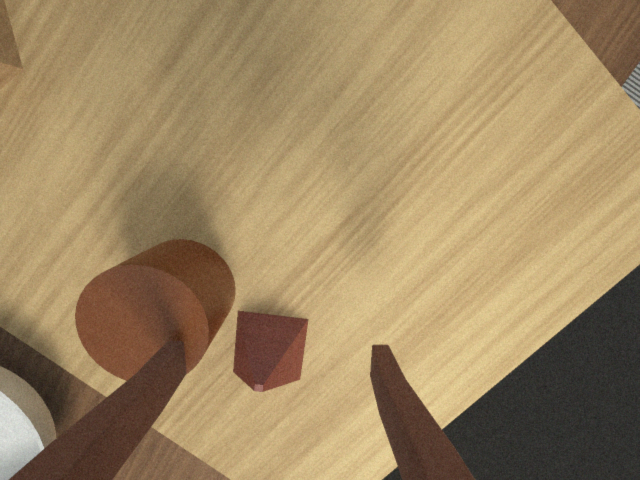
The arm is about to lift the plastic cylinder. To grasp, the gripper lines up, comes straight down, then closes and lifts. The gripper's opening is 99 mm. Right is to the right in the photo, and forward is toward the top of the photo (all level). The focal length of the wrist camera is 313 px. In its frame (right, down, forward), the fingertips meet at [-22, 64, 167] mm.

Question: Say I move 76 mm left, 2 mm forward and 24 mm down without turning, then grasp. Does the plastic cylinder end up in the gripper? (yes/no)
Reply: yes
